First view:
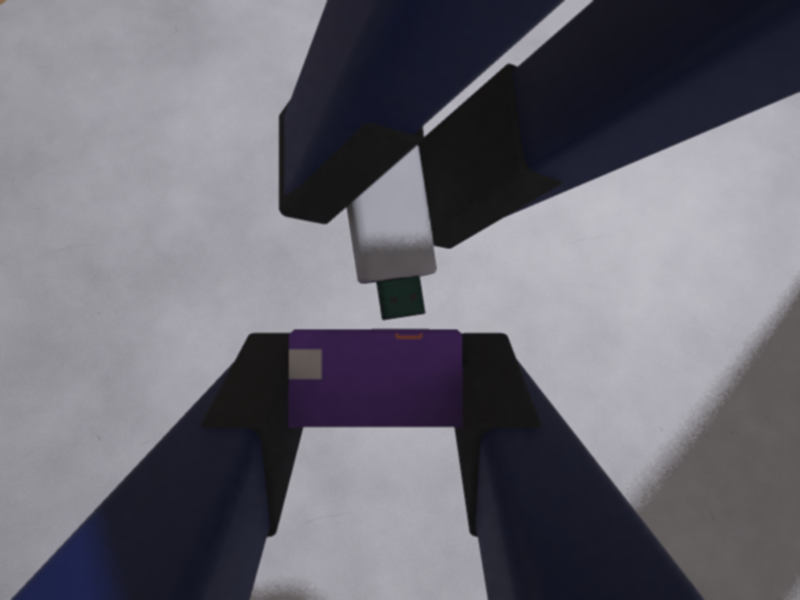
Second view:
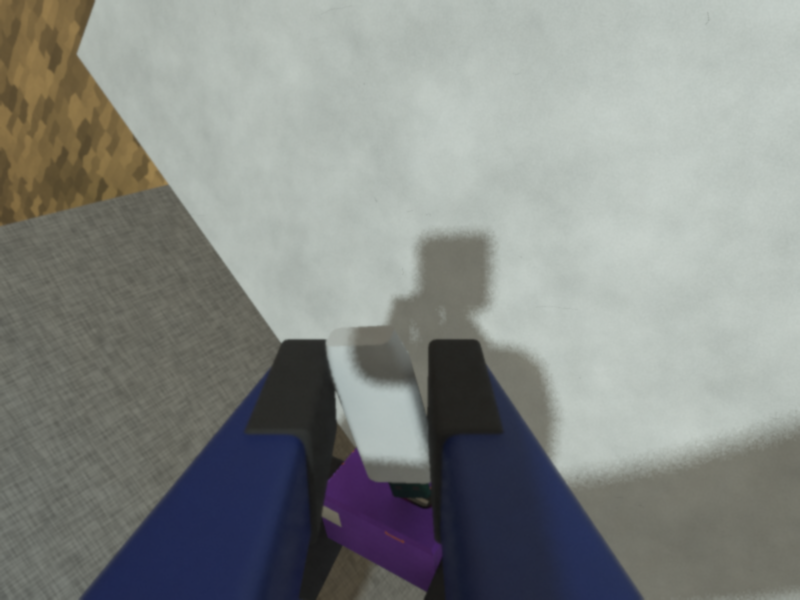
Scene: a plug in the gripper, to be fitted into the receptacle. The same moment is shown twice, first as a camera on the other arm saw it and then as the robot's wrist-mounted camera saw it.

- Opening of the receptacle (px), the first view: [400, 328]
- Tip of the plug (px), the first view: [404, 317]
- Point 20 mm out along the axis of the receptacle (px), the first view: [400, 218]
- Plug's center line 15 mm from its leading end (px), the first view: [391, 234]
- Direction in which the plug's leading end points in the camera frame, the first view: [0.15, 0.99, -0.03]
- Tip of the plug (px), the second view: [412, 493]
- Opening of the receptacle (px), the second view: [413, 493]
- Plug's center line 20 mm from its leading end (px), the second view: [388, 422]
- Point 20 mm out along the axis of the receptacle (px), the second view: [405, 427]
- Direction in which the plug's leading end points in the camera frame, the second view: [0.23, 0.82, 0.52]
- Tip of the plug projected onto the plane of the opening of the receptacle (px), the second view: [412, 500]
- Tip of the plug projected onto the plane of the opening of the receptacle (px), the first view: [404, 328]
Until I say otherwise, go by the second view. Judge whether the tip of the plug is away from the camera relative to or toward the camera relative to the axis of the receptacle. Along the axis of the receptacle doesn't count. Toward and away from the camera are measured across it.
Toward
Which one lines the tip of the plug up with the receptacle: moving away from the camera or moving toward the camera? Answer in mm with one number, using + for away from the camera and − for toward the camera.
1.5
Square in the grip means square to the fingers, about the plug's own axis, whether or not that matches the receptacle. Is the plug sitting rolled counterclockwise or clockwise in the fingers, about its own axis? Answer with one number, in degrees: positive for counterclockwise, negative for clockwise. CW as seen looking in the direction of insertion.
-13.5
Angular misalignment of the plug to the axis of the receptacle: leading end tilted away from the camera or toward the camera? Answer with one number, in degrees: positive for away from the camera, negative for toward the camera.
-4.4
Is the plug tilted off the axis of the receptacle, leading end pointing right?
Yes
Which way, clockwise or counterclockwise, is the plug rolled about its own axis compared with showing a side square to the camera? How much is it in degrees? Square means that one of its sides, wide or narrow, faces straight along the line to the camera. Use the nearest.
Clockwise, 27.3 degrees
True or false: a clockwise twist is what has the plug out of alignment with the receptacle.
False
